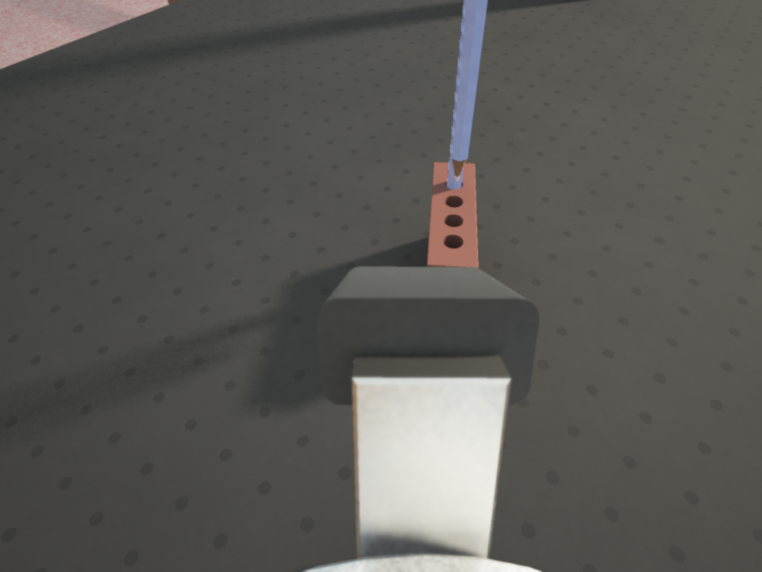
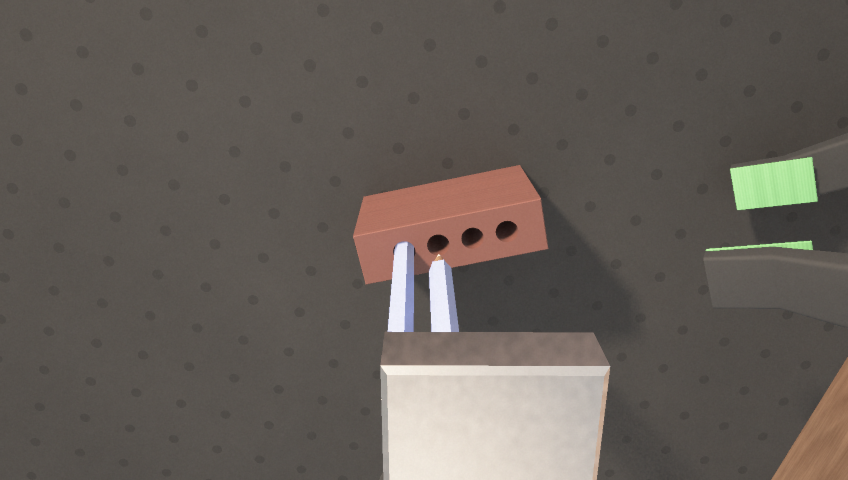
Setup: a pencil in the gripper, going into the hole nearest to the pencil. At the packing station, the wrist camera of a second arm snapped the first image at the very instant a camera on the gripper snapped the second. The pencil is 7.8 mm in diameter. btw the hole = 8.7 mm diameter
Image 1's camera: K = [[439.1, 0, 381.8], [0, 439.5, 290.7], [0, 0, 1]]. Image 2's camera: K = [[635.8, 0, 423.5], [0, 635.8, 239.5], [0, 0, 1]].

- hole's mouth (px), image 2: [438, 245]
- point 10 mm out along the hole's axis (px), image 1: [455, 183]
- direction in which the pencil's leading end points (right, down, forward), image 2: [-0.01, -0.35, 0.94]
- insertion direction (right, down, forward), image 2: [-0.01, -0.35, 0.94]
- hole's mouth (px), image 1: [453, 201]
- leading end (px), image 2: [438, 255]

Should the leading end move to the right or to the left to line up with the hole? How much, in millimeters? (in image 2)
right, 0.1 mm

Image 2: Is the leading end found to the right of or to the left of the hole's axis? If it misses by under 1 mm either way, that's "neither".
neither
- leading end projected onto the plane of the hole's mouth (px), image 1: [454, 201]
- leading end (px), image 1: [456, 181]
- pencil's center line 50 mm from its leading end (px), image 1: [469, 65]
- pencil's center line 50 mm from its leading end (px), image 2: [444, 319]
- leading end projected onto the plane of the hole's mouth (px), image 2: [437, 244]

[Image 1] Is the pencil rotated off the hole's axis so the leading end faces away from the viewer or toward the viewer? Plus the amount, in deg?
0 degrees
